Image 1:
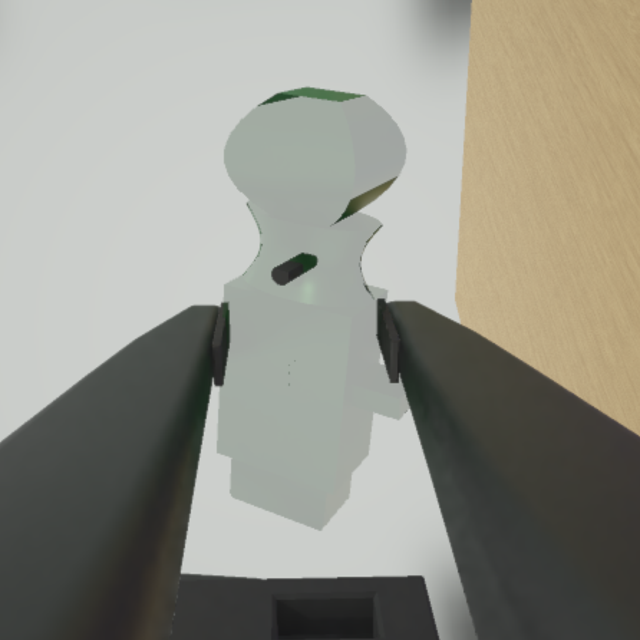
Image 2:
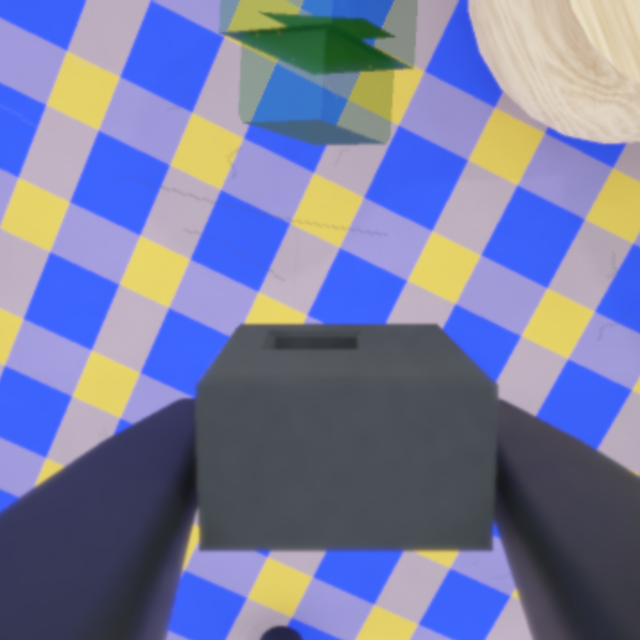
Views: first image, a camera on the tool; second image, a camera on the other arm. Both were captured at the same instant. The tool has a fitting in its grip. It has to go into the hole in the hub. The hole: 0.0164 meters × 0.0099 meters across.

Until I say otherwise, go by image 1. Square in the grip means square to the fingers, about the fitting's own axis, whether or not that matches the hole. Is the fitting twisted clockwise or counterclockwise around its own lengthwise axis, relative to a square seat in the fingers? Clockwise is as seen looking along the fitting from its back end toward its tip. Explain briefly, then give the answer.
Across its tip, its midline runs from [247, 483] to [333, 515]
Square in the fingers, that would run from [240, 496] to [338, 501]
So it's rolled about 29° clockwise
Final answer: Clockwise

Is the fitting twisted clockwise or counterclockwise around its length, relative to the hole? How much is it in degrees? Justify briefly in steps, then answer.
Across its tip, its midline runs from [247, 483] to [333, 515]
Matched to the hole, that would run from [240, 496] to [338, 502]
So it's rolled about 28° clockwise
Final answer: 28° clockwise

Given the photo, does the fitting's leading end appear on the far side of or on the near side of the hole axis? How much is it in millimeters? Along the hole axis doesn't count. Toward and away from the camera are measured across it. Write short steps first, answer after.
Image 1: tip at [289, 499], hole at [326, 614]
Image 2: tip at [317, 133], hole at [315, 339]
Let g be the gap along the axis, d the offset away from image 1's camera, and s the offset to the right in image 1
s ≈ -5.6 mm
In image 1 it looks 16.8 mm out along the axis: 0.77 g + 0.63 d + 0.02 s = 16.8
In image 2 it looks 0.2 mm across the axis (right is positive): -1.0 d + 0.03 s = 0.2
Solving: g = 22.3 mm, d = -0.4 mm
Final answer: 0.4 mm to the near side

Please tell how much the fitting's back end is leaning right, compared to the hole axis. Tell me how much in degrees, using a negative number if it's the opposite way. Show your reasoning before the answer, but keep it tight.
Tip at [289, 499]
50 mm back along its center line: [315, 180]
If it were straight, that would be at [282, 175]
The difference has a component of 33.4 px right
At about 7.58 px/mm, that's 33.4 / 7.58 = 4.4 mm
Its back end leans asin(4.4 / 50) = 5° that way, so its tip points left
Final answer: +5
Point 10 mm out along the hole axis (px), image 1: [326, 563]
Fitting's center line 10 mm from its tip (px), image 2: [322, 34]
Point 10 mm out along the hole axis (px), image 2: [315, 250]
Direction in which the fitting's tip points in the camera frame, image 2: [-0.05, 0.99, 0.12]
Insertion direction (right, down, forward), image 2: [0.00, 0.98, 0.21]
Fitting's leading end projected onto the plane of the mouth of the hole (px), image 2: [317, 345]
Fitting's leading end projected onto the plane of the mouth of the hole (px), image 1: [292, 616]
